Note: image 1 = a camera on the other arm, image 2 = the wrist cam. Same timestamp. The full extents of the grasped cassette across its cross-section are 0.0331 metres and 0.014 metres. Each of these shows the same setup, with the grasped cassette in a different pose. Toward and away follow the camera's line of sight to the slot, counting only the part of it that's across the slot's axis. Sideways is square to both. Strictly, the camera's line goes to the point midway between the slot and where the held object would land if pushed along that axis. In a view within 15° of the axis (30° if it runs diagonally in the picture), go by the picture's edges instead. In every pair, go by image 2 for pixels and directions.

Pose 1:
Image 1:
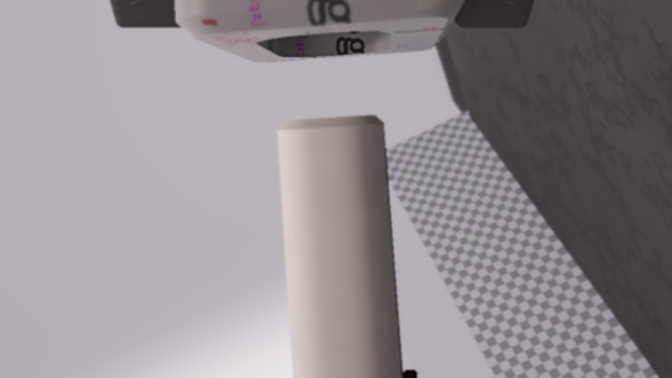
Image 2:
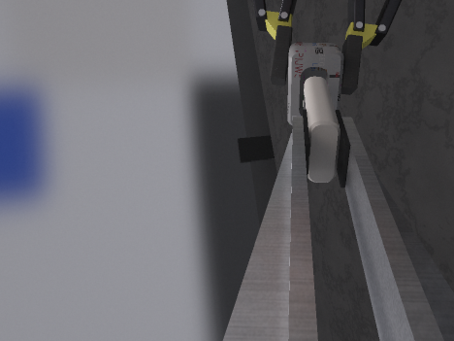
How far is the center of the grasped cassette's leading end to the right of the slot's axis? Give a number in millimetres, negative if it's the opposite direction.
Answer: 0.0

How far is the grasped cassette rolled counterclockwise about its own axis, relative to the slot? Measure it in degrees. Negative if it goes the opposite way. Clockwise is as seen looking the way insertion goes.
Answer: 0

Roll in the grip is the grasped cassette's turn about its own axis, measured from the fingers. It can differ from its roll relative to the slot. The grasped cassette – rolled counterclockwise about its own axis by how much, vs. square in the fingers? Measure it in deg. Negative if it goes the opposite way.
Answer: 0

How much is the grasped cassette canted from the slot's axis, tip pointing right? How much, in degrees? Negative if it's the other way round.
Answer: 0

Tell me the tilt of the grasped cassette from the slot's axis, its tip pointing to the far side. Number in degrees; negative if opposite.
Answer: 0
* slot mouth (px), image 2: (313,94)
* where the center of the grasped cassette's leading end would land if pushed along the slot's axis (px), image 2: (313,94)
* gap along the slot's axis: 10.5 mm

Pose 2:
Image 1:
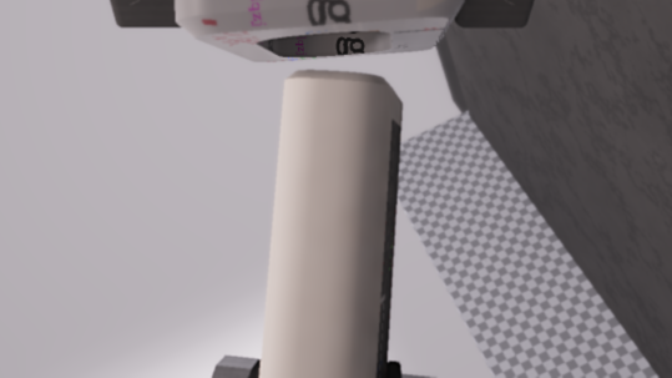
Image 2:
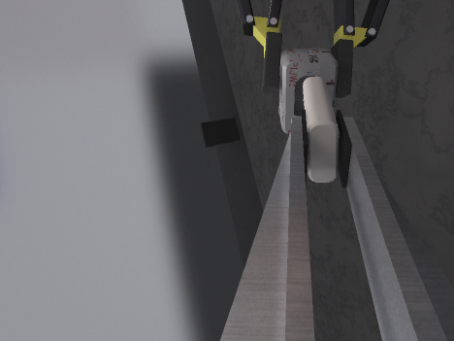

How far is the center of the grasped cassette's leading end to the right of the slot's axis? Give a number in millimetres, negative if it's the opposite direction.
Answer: 4.1

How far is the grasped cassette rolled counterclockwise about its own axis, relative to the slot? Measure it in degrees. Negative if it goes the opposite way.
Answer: 4

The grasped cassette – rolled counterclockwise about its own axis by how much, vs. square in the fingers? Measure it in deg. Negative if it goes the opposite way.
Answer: 4

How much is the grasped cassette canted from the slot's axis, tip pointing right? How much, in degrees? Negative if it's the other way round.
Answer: 6

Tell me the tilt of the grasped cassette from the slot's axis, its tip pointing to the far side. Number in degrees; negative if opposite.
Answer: 7
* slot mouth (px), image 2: (308,102)
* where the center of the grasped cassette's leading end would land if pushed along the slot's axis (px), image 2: (312,96)
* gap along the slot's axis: 6.0 mm

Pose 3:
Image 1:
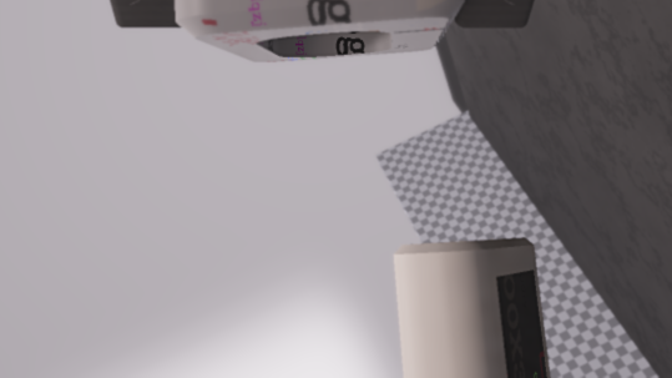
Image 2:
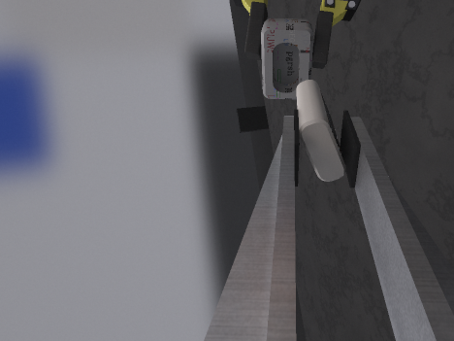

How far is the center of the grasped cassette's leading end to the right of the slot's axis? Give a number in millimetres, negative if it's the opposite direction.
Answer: 17.6

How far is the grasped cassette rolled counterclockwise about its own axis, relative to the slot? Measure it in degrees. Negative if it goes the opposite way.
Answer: 24

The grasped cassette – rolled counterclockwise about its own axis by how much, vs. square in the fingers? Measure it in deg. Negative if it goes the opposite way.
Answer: 24

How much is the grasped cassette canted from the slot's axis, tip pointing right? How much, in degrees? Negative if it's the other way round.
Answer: -1

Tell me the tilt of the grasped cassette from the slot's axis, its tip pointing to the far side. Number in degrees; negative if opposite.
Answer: 8
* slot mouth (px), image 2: (285,68)
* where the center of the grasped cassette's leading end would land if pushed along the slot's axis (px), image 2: (311,82)
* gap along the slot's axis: 30.5 mm
